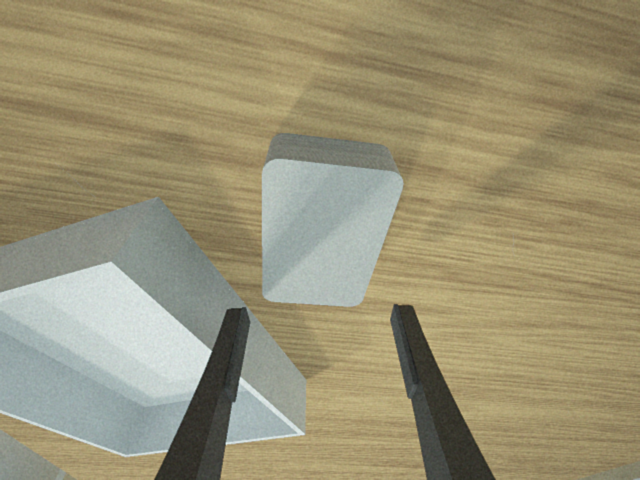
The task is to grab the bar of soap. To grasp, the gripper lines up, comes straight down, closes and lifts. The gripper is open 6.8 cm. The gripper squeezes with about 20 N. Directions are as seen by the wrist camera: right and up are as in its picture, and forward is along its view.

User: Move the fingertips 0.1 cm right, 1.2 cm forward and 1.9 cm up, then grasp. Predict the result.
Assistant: It's held firmly, and lifts cleanly.

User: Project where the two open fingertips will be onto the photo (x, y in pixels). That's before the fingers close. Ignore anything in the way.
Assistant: [255, 271] and [387, 268]
